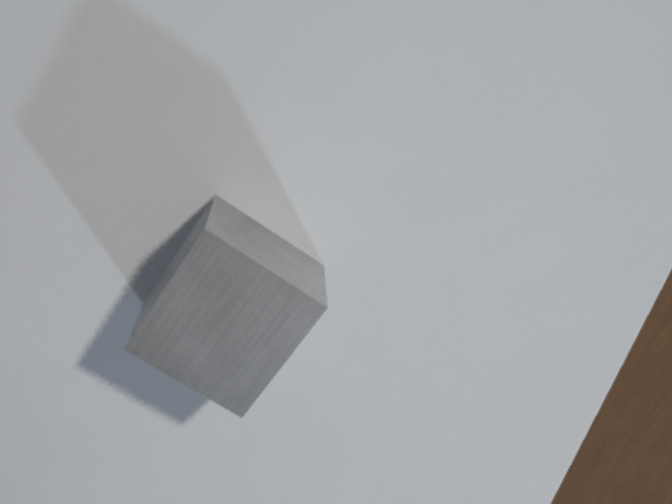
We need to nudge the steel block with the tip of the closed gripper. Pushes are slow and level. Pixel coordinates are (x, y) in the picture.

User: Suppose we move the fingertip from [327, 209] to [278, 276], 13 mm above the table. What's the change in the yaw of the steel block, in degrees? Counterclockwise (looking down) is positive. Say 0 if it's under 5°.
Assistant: -7
